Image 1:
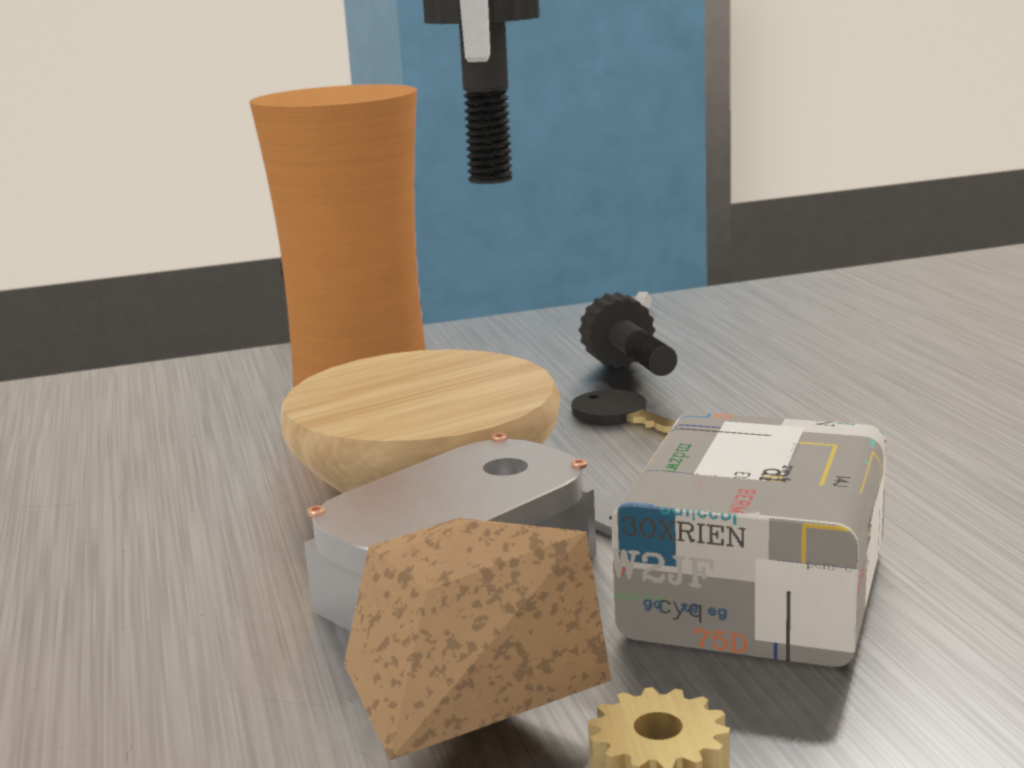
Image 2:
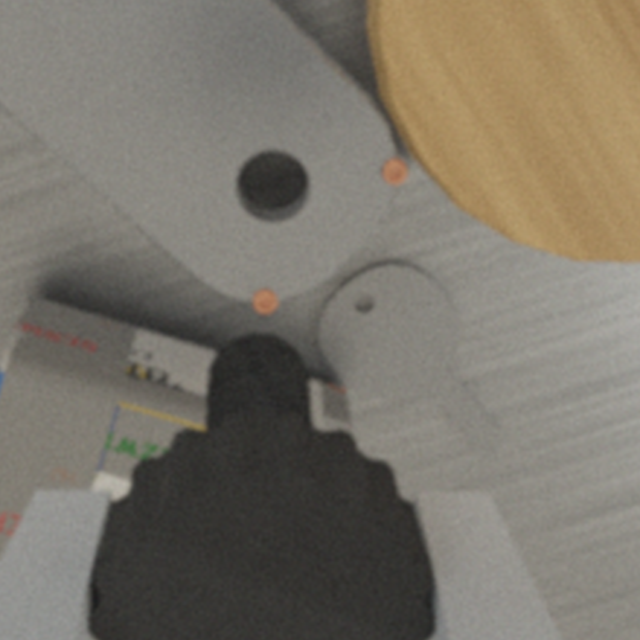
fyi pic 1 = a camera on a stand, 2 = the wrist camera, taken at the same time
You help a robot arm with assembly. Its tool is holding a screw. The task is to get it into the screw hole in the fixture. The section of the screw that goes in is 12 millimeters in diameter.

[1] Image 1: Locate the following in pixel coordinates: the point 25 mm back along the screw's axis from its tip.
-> [485, 81]
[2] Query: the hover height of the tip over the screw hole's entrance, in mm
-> 80.9 mm
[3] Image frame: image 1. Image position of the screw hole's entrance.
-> [505, 466]
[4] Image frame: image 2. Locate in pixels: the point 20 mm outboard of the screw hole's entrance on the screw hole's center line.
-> [273, 220]
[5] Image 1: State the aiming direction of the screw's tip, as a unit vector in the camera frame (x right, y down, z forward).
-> [0.05, 0.95, 0.31]
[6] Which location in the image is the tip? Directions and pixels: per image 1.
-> [490, 180]
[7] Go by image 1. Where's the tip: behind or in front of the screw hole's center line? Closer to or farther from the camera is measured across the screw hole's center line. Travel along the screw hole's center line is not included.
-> In front
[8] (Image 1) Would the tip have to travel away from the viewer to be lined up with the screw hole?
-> Yes
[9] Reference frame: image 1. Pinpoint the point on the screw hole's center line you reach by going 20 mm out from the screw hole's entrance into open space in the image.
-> [501, 399]
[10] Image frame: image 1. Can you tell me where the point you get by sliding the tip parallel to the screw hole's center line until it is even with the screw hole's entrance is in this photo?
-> [508, 469]
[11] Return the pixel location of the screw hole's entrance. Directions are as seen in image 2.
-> [272, 186]
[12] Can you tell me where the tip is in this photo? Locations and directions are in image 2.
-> [258, 377]
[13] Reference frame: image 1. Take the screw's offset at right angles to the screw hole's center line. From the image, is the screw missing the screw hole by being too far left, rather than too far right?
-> No
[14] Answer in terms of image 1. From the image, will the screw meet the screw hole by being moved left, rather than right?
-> Yes
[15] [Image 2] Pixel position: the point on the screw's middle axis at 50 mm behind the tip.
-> [263, 618]
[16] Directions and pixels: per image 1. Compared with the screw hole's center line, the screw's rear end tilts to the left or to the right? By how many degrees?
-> Right, 1°
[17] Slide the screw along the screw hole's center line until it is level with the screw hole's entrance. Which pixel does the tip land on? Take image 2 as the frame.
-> [261, 191]
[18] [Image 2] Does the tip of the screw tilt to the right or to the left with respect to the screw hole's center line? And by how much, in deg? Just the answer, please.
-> Left, 1°
